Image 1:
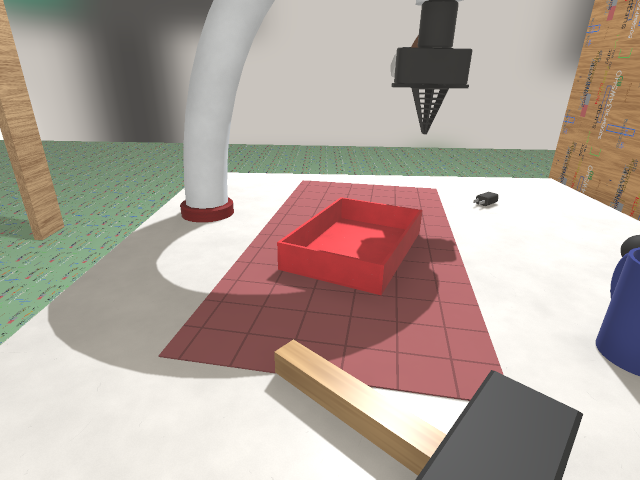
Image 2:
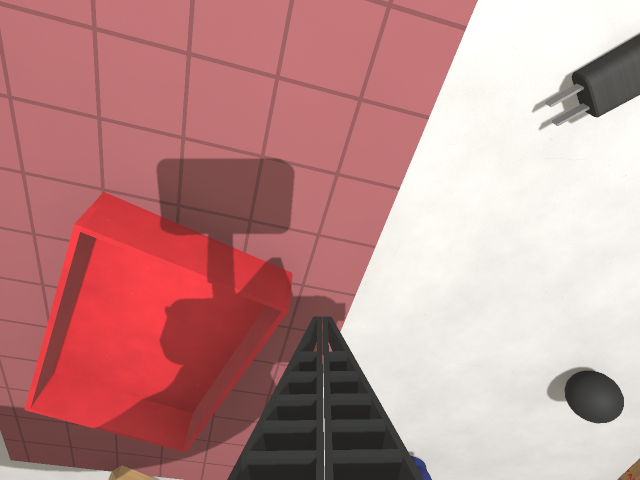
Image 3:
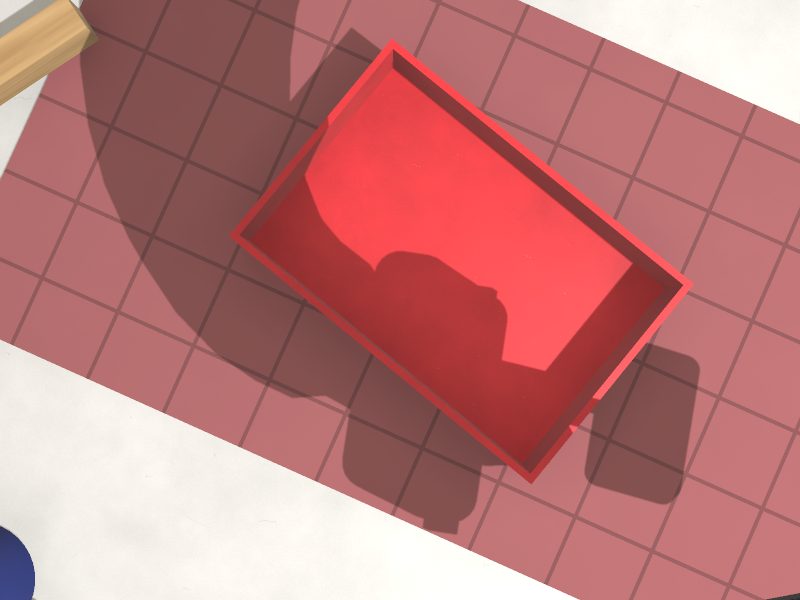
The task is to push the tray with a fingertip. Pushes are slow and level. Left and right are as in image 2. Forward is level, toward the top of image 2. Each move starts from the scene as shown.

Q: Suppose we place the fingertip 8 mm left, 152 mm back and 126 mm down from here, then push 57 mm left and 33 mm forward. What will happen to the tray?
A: It slides, and turns counterclockwise by about 15° (seen from above).

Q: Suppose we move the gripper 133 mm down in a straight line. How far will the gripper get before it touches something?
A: All the way

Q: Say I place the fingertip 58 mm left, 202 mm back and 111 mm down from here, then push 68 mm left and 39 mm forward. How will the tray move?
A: It slides, and turns clockwise by about 5° (seen from above).

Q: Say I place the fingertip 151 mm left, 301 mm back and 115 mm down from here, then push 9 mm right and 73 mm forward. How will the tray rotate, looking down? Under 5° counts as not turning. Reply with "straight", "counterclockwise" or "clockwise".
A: straight

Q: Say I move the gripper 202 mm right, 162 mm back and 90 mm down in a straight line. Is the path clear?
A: Yes

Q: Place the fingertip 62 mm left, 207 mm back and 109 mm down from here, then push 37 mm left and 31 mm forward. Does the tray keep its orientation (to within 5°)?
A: Yes

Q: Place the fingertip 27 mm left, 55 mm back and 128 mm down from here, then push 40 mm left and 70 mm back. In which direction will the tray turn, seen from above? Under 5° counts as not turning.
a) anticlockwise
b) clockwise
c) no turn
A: b

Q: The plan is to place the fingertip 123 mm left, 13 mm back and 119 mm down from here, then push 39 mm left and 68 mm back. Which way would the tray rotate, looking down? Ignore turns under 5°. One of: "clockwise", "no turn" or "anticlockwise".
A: anticlockwise

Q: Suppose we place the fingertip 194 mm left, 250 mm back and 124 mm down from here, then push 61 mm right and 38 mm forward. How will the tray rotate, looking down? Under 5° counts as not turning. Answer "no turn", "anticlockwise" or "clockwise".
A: anticlockwise

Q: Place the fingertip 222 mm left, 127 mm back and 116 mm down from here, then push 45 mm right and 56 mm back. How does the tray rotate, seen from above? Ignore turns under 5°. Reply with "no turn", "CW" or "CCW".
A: CCW

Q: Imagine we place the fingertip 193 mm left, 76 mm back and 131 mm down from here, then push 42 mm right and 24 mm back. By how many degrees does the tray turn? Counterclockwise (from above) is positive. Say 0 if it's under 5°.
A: -11

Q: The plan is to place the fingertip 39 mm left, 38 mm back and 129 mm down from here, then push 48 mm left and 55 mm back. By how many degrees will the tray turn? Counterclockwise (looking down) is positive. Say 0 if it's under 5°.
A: 0
